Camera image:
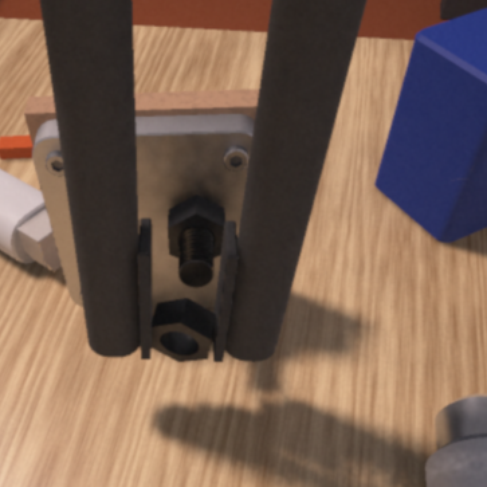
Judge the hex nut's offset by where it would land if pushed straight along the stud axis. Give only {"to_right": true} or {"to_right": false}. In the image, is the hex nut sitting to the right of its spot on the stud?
{"to_right": false}
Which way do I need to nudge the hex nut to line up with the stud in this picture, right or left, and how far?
Right, 1.9 mm
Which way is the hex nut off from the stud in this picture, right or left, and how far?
Left, 1.9 mm
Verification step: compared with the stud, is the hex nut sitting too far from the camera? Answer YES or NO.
YES
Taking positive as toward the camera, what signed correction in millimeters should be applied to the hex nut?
+4.8 mm
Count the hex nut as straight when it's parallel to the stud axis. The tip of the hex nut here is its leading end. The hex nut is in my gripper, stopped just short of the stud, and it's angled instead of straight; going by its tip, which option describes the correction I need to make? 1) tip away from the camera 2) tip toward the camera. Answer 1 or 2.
1
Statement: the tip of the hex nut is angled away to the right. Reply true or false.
true
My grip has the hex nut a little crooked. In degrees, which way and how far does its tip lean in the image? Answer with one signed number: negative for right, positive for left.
-12°
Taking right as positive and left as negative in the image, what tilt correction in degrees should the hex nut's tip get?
-12°
